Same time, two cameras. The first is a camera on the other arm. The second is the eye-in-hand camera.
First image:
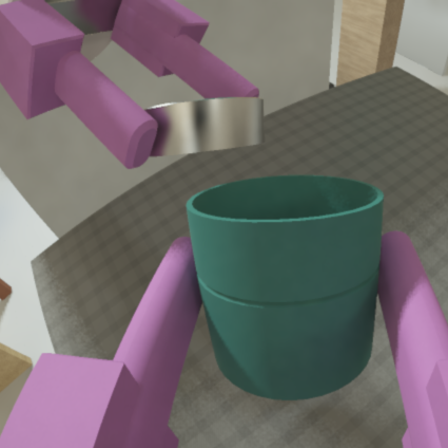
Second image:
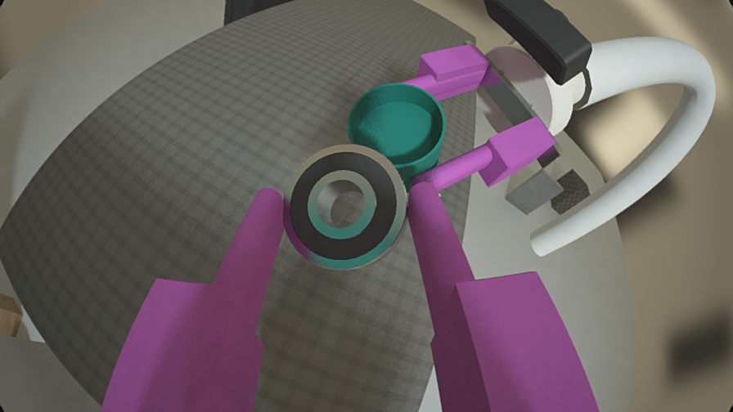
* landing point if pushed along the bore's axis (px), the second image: [355, 216]
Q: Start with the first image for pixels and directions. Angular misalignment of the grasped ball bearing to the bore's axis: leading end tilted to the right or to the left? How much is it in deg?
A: 0 degrees
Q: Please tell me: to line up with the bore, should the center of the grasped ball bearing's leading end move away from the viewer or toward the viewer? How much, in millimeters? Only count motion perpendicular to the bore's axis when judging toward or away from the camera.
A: 45.2 mm toward
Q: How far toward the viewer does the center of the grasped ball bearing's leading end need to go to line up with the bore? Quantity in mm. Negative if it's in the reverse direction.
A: +45.2
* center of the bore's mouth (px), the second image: [395, 121]
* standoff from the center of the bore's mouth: 10.2 mm
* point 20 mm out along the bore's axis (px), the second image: [392, 98]
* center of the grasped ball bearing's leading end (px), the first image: [202, 146]
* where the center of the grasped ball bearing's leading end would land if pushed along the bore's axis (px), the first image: [205, 173]
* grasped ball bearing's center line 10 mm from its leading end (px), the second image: [344, 207]
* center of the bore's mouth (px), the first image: [284, 191]
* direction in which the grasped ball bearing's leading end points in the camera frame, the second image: [0.17, 0.21, 0.96]
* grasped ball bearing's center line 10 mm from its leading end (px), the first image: [200, 120]
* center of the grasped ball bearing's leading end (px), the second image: [350, 212]
